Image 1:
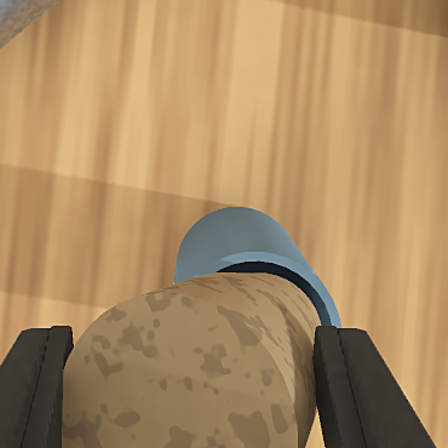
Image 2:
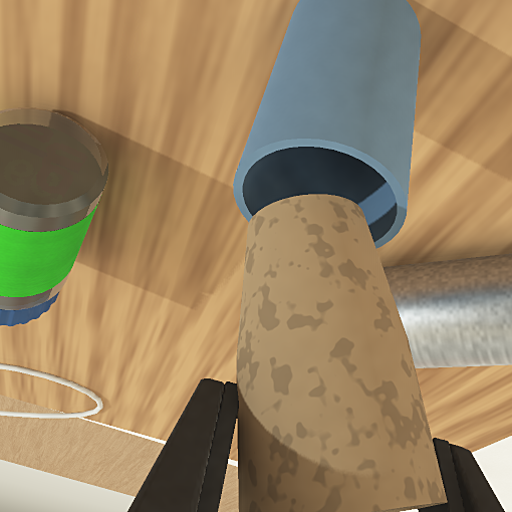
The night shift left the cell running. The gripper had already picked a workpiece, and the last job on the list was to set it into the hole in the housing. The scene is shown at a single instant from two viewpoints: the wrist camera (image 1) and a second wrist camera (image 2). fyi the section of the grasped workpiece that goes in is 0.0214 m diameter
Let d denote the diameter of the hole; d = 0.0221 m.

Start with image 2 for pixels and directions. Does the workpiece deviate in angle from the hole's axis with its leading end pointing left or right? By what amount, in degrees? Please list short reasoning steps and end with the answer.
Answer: Leading end at (306, 224)
30 mm back along its center line: (335, 453)
If it were straight, that would be at (257, 440)
The difference has a component of 81.7 px right
At about 9.03 px/mm, that's 81.7 / 9.03 = 9.0 mm
Its rear end leans asin(9.0 / 30) = 17° that way, so its leading end points left
=> 17 deg left

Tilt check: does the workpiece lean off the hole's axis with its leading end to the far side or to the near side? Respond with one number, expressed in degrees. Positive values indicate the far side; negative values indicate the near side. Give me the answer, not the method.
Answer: -9

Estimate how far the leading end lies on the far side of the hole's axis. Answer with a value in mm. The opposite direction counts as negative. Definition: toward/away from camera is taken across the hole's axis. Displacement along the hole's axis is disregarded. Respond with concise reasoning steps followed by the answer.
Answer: Image 2: leading end at (306, 224), hole at (318, 204)
Image 1: leading end at (263, 333), hole at (255, 339)
Let g be the gap along the axis, d the offset away from image 2's camera, and s the offset to the right in image 2
s ≈ -1.1 mm
In image 2 it looks 3.2 mm out along the axis: 0.76 g + 0.65 d + 0.01 s = 3.2
In image 1 it looks -0.4 mm out along the axis: 0.33 g - 0.94 d - 0.1 s = -0.4
Solving: g = 2.9 mm, d = 1.6 mm
=> 1.6
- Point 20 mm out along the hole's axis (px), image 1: (271, 400)
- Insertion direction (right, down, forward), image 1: [0.00, 0.02, 1.00]
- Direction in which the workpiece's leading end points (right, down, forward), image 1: [0.32, 0.12, 0.94]
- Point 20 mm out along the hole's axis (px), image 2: (291, 329)
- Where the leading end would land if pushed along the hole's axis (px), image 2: (310, 209)
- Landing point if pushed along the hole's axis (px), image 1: (261, 327)

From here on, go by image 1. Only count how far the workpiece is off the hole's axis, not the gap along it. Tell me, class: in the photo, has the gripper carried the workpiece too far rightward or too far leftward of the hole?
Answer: It has carried it too far rightward.

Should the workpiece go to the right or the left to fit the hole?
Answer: It should go to the left.
